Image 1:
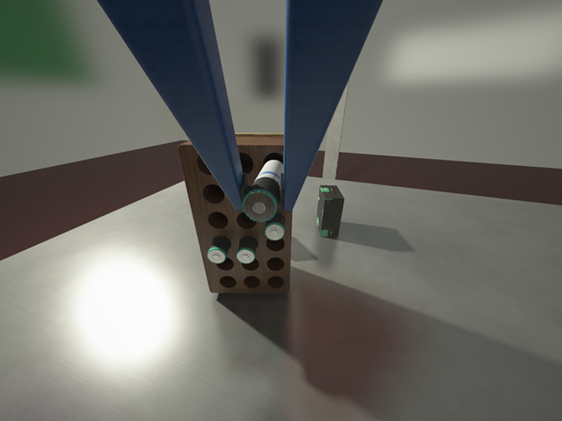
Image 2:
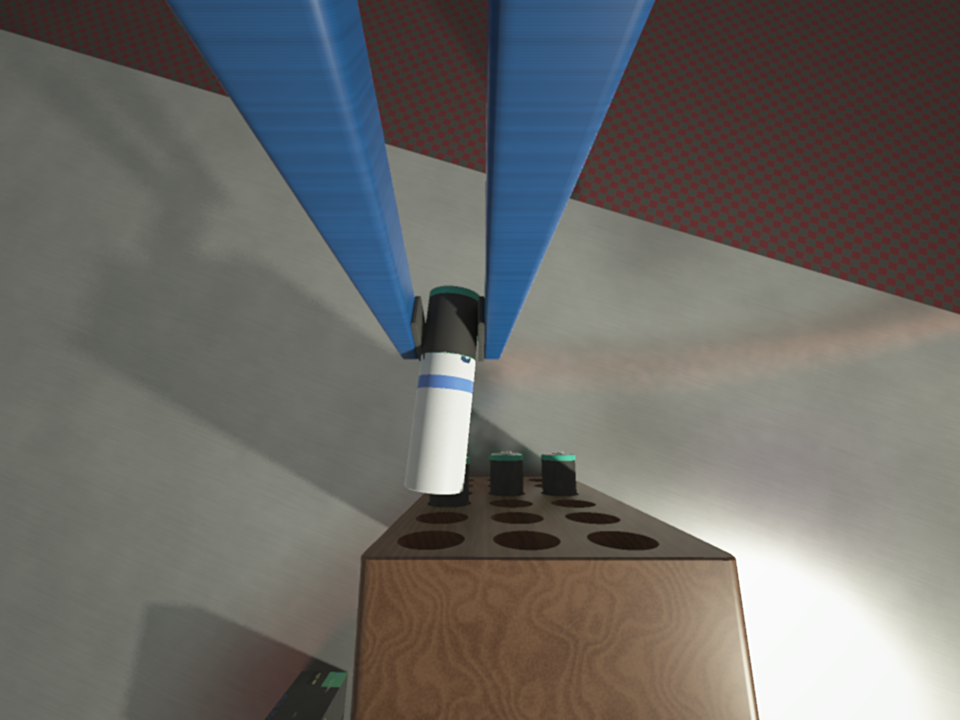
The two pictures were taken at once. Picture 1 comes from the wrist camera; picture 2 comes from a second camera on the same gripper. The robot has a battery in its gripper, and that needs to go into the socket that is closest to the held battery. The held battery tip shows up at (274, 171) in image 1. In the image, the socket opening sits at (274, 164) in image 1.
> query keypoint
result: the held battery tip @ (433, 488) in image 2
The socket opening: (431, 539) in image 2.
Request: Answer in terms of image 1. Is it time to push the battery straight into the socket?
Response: Not yet. Swing the battery's tail end 5.3° right, pivoting on its tip. Shift the battery 1.8 mm closer to the camera. Then guide it straight in.
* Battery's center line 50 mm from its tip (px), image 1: (264, 195)
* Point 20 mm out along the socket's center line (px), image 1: (274, 171)
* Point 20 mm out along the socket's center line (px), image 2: (433, 469)
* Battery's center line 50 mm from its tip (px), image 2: (451, 336)
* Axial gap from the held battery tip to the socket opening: 14.1 mm
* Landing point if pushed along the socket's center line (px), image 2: (432, 537)
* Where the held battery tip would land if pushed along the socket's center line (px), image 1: (274, 166)
